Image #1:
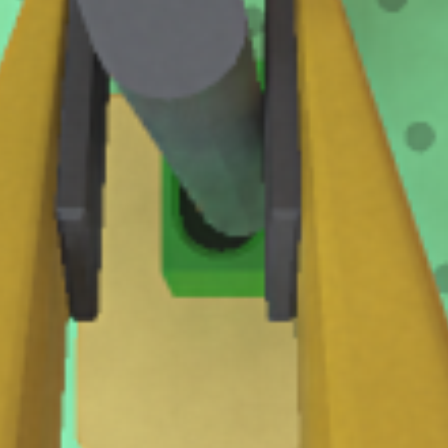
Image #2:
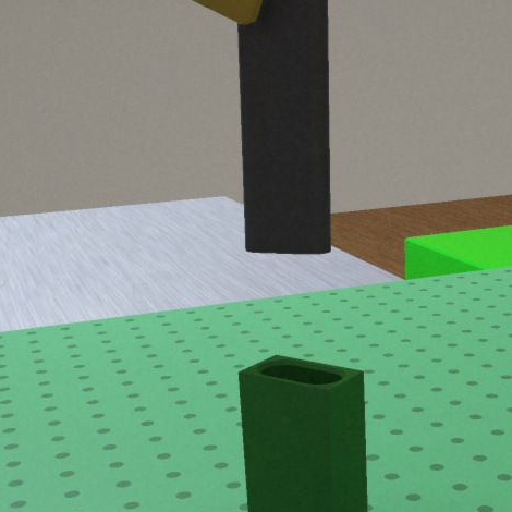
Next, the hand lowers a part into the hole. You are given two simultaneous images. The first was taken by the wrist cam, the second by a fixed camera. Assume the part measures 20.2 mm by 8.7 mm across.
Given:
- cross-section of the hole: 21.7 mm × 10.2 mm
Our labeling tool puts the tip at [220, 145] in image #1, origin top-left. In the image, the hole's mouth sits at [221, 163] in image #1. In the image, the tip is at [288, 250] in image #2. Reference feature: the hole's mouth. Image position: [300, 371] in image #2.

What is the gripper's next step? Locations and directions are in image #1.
Tilt the part's top 3.1° right, pivoting on its tip. Turn it 20.1° clockwise, as seen from its top. Move the part 1.9 mm up in the image. Then slide it straight in.

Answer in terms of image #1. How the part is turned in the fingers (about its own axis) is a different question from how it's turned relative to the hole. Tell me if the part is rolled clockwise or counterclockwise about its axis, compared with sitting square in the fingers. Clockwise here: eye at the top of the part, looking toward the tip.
Counterclockwise

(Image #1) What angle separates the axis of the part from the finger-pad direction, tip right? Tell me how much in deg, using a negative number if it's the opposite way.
3.1
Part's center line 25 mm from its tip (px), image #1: [206, 108]
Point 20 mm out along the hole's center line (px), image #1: [221, 140]
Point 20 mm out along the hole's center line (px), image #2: [296, 290]
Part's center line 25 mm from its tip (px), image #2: [285, 140]
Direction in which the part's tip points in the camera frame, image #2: [0.00, 0.97, 0.25]
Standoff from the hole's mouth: 29.3 mm
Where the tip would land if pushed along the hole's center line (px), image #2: [294, 370]
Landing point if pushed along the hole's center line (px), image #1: [220, 178]

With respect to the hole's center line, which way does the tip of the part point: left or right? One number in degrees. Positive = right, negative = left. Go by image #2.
-1.6
